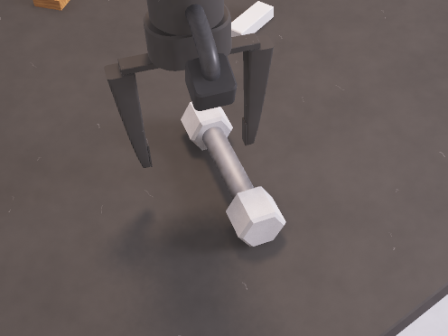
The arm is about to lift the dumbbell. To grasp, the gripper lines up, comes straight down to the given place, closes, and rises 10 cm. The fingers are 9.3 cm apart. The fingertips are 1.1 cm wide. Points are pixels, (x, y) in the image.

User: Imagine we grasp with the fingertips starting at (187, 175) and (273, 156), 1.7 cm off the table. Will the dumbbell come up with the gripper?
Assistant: Yes
